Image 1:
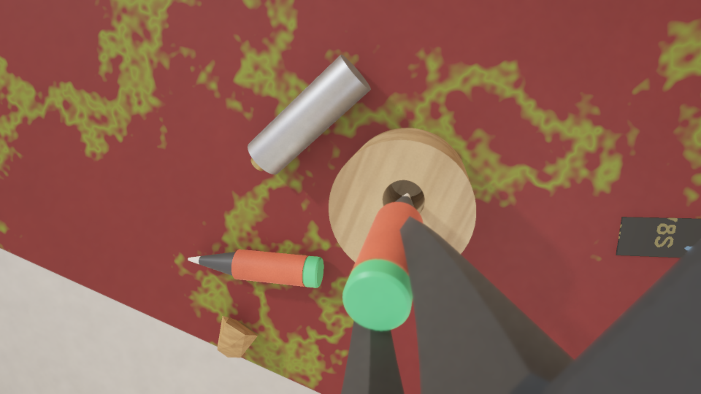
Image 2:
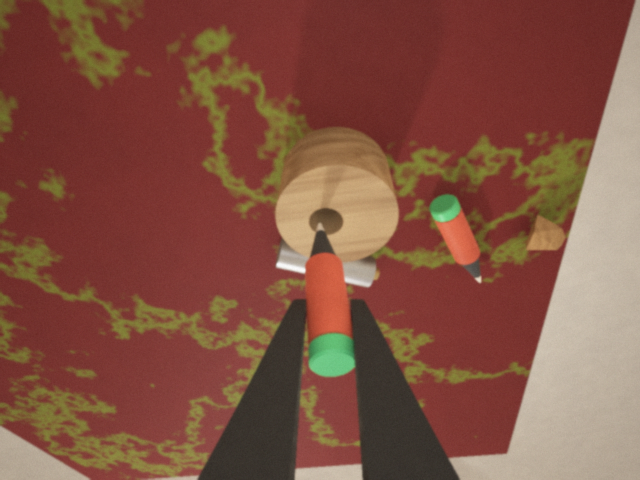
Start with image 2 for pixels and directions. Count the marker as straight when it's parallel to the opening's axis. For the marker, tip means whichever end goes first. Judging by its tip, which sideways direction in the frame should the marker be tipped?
Right

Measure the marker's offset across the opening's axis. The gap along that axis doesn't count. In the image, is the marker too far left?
Yes

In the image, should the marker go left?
No
